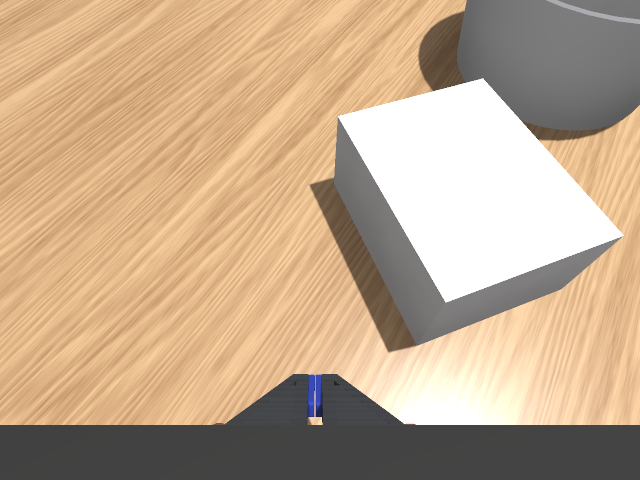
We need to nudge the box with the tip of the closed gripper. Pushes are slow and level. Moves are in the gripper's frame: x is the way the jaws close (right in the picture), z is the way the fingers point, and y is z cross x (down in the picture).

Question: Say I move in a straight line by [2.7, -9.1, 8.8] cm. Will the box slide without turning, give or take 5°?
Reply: No

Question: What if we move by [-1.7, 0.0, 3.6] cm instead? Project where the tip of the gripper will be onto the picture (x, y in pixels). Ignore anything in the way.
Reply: [269, 329]

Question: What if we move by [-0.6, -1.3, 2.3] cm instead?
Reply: [298, 311]

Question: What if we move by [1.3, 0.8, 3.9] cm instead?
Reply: [349, 346]
